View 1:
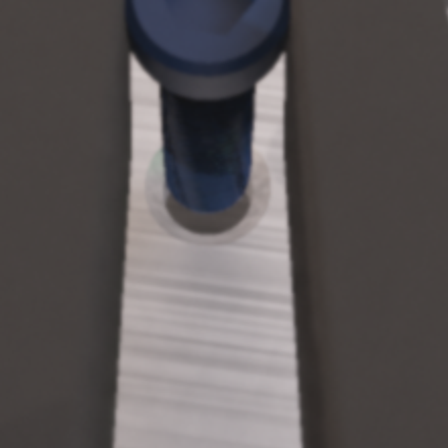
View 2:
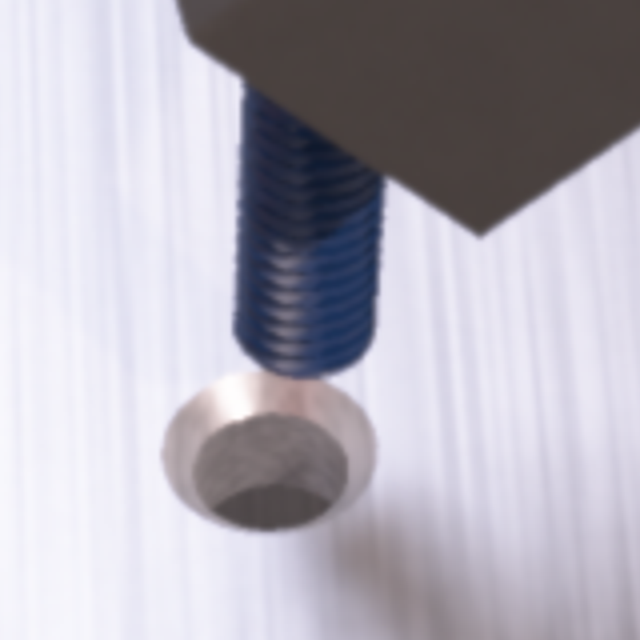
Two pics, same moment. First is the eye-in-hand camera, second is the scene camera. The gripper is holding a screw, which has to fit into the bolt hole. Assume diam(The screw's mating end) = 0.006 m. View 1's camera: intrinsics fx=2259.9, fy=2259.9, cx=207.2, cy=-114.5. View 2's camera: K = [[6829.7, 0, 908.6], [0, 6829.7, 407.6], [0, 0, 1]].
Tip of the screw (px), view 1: [207, 173]
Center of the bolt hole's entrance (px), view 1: [207, 186]
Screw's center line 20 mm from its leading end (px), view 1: [207, 77]
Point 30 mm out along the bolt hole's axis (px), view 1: [207, 15]
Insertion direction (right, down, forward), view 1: [0.00, 0.46, 0.89]
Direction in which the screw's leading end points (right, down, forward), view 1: [0.00, 0.40, 0.92]
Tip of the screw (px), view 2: [304, 330]
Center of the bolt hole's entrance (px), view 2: [269, 451]
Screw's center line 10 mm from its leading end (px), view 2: [313, 159]
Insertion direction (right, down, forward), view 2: [-0.04, 0.66, 0.75]
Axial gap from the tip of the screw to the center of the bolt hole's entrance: 7.1 mm
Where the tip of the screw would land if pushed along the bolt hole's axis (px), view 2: [308, 445]
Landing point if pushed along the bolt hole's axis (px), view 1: [207, 207]
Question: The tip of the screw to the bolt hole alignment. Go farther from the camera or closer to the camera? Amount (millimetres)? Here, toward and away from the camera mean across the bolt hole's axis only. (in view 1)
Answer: 1.6 mm farther
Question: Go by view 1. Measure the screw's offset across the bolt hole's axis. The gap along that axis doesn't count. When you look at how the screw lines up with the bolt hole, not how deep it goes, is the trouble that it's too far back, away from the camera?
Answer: No
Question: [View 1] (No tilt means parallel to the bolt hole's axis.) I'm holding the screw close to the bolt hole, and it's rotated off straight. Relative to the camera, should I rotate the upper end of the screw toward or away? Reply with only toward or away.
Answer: away
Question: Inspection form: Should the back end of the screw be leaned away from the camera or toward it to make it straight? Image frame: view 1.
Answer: The back end should be leaned 3° away from the camera.
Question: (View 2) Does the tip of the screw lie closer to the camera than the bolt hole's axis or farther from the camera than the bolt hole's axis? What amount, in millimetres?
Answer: 0.2 mm farther
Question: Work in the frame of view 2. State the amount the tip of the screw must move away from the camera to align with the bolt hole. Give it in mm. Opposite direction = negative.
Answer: -0.2
